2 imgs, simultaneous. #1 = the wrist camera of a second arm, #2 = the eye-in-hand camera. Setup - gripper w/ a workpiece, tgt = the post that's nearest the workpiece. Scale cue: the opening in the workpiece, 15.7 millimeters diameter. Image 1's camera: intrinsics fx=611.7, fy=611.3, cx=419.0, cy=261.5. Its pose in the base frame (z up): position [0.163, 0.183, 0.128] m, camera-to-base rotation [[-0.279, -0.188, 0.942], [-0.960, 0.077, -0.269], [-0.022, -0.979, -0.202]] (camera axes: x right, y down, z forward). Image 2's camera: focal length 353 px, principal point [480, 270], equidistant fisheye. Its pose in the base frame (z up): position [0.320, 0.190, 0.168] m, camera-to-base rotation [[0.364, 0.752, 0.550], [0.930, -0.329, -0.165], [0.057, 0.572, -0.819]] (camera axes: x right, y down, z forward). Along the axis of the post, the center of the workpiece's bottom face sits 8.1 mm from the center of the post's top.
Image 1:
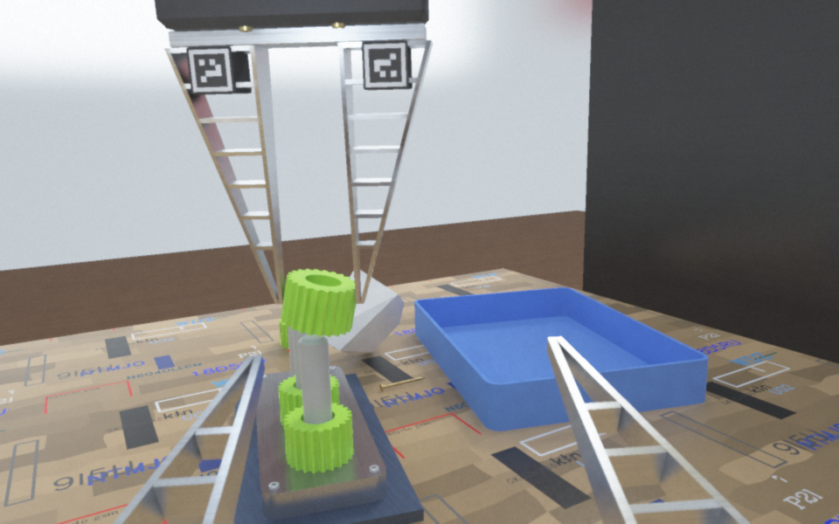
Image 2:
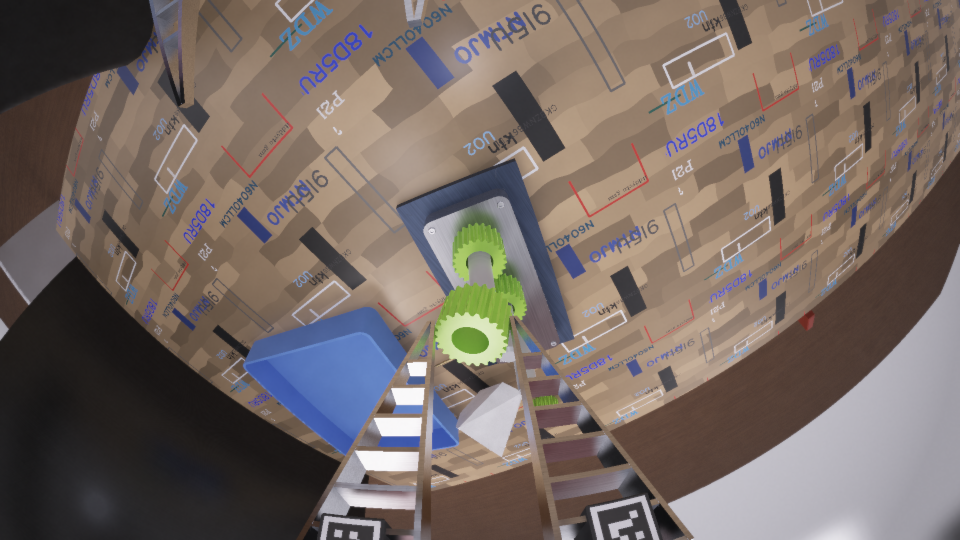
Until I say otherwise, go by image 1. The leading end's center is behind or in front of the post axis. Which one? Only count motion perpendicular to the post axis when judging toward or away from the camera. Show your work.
Image 1: leading end at [316, 322], post at [313, 336]
Image 2: leading end at [477, 310], post at [484, 307]
Let g be the gap along the axis, d the offset away from image 1's camera, and s the offset to the right in image 1
s ≈ 1.9 mm
In image 1 it looks 5.7 mm out along the axis: 0.95 g + 0.31 d = 5.7
In image 2 it looks 1.0 mm out along the axis: 0.66 g + 0.74 d + 0.14 s = 1.0
Solving: g = 8.0 mm, d = -6.1 mm
Final answer: in front
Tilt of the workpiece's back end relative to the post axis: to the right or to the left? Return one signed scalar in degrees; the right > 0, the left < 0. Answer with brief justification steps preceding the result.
Leading end at [316, 322]
10 mm back along its center line: [320, 301]
If it were straight, that would be at [315, 300]
The difference has a component of 4.7 px to the right
At about 2.35 px/mm, that's 4.7 / 2.35 = 2.0 mm
Its back end leans asin(2.0 / 10) = 12° that way, so its leading end points to the left
Final answer: 12
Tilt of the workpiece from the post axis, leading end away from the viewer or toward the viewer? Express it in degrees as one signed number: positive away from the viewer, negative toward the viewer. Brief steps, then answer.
Leading end at [316, 322]
10 mm back along its center line: [320, 301]
If it were straight, that would be at [315, 300]
The difference has a component of 0.5 px toward the viewer
At about 0.6 px/mm, that's 0.5 / 0.6 = 0.8 mm
Its back end leans asin(0.8 / 10) = 5° that way, so its leading end points away from the viewer
Final answer: 5
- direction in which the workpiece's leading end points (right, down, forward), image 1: [-0.19, 0.95, 0.24]
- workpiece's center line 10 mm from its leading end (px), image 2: [474, 325]
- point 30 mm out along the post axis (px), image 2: [489, 354]
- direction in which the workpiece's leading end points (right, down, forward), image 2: [0.16, -0.55, 0.82]
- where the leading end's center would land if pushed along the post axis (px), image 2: [476, 299]
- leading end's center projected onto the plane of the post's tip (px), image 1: [317, 340]
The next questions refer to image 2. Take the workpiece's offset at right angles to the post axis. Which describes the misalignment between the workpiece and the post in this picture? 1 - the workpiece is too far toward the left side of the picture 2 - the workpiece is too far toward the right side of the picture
1
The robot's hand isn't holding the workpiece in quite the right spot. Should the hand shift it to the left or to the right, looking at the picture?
It should shift it to the right.
